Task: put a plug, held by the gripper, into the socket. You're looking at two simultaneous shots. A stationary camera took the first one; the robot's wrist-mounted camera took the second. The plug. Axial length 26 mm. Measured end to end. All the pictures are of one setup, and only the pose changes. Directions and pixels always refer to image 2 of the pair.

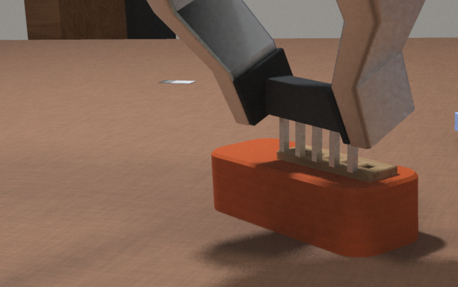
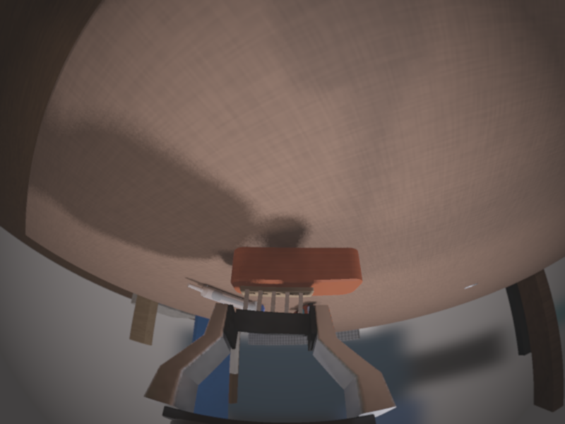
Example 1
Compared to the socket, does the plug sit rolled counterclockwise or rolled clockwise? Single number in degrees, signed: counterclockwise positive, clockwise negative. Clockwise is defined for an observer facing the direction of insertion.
2
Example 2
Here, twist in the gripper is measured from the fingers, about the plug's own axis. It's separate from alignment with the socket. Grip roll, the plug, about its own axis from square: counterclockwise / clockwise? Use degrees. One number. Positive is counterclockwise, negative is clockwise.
0
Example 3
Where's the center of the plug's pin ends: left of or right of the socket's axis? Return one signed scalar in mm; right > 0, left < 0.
-1.7
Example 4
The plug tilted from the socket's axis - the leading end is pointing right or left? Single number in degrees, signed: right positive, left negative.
3
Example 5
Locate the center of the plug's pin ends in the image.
(274, 291)
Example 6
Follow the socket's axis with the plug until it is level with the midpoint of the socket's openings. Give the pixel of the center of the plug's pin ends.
(274, 290)

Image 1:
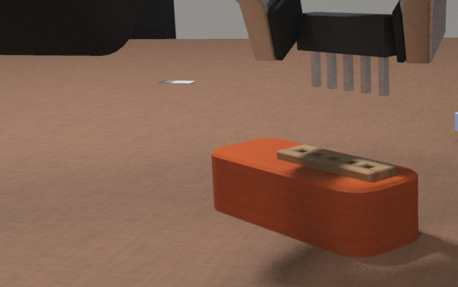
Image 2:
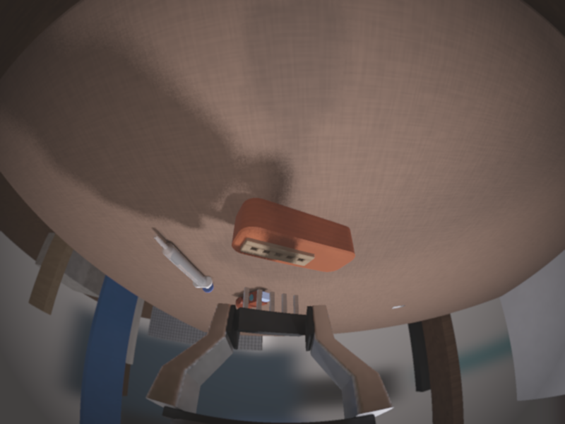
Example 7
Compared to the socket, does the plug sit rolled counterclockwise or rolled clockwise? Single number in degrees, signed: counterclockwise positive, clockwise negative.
0
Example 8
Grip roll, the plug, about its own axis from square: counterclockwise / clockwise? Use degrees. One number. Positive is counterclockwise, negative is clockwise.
-27
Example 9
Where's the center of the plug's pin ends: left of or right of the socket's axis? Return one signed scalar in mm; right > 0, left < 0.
-3.3
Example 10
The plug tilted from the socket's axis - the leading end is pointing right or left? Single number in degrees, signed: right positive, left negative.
0
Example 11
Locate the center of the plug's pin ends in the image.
(272, 292)
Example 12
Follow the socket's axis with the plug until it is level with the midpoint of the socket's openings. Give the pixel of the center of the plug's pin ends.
(273, 259)

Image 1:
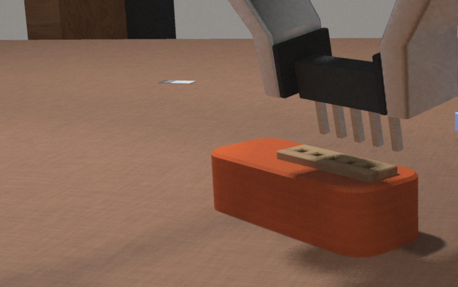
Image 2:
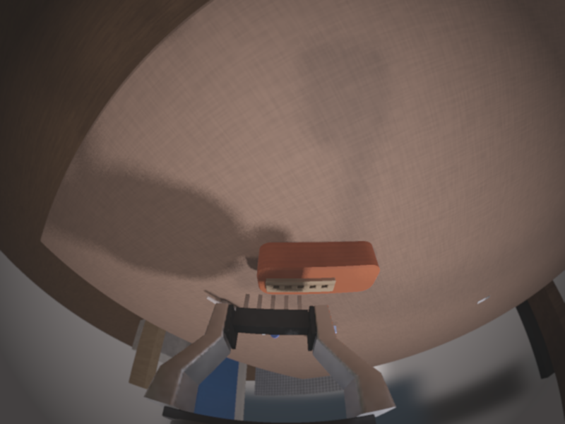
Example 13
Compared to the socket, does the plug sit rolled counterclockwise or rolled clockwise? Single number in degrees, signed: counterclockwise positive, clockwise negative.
0
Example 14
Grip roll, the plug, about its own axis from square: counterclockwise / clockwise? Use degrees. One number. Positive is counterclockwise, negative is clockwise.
0
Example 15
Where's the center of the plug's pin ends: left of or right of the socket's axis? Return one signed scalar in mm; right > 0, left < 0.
-17.3
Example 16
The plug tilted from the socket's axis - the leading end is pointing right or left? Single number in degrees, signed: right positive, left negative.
1
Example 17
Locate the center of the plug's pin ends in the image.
(273, 296)
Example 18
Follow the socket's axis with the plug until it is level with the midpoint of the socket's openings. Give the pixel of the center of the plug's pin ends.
(273, 283)

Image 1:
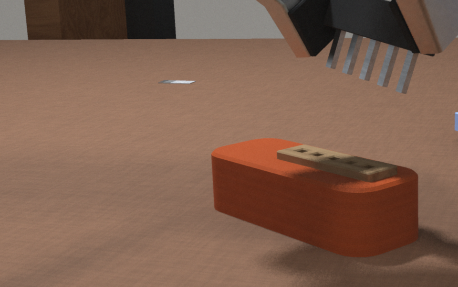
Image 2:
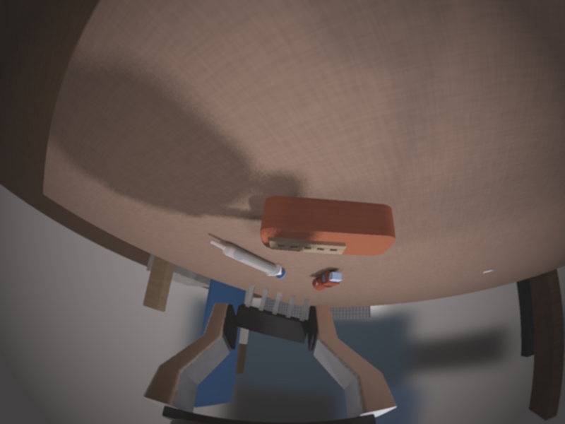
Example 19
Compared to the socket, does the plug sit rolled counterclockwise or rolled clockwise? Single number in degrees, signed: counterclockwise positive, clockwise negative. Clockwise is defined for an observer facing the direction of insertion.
0
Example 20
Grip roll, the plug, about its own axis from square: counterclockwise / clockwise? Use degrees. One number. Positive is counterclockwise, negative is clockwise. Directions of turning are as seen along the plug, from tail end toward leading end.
3
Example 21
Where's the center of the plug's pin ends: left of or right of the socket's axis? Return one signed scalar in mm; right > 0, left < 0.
-13.7
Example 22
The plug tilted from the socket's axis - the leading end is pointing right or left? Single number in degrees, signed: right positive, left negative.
9
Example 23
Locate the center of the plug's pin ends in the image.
(279, 292)
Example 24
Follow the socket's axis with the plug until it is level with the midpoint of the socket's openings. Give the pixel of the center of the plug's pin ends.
(284, 247)

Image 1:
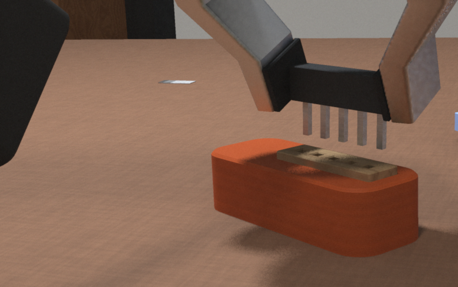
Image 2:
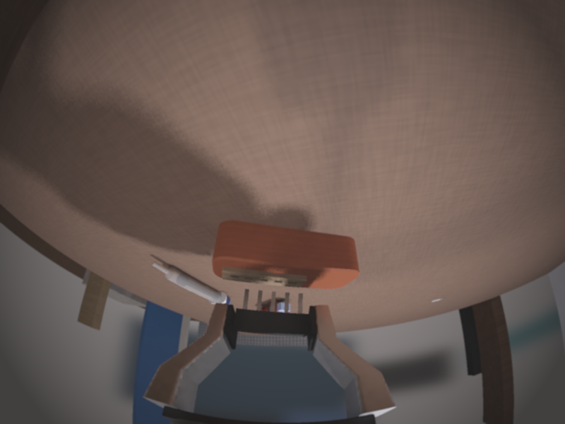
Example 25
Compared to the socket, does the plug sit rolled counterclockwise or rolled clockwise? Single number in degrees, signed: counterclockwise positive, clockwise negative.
10
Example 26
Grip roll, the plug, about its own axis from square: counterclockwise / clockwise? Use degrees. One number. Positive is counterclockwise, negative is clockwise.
-5
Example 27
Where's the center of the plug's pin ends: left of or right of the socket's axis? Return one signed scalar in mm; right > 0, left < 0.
6.1
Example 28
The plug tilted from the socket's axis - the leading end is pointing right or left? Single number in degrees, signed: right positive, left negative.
2
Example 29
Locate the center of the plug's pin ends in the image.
(273, 292)
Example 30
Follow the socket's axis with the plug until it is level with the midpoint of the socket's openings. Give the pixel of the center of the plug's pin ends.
(274, 288)
